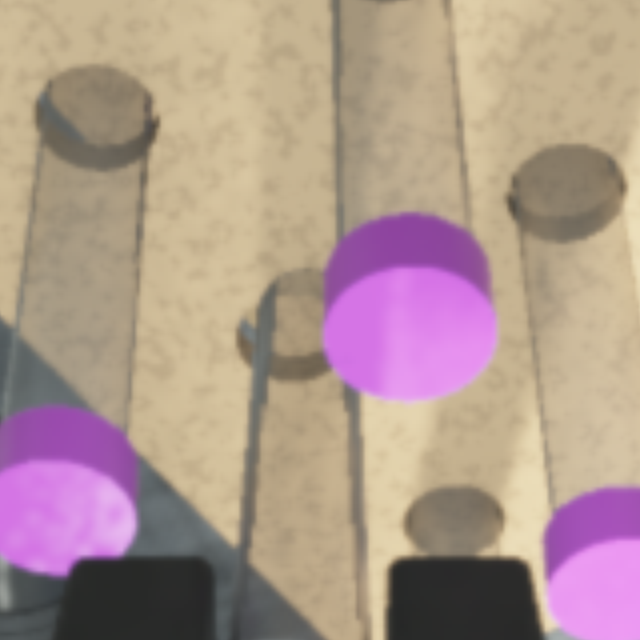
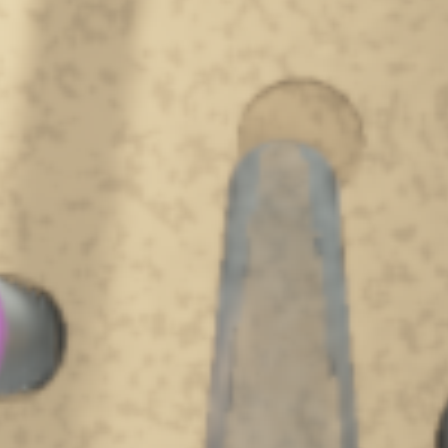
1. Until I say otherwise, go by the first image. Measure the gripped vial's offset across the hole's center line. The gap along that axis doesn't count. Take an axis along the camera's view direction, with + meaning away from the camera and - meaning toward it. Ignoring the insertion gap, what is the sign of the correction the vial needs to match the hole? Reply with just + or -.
+
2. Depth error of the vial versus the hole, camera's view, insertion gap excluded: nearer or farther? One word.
nearer
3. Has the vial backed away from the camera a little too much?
No
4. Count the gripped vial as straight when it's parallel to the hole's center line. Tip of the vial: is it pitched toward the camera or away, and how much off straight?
Away, 20°
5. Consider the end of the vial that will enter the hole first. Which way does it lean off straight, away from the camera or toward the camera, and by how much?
Away from the camera, 20°
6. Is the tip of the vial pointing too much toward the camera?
No
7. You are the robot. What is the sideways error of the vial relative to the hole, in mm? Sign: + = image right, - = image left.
+1.4 mm
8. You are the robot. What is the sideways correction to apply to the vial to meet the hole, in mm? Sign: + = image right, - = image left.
-1.4 mm
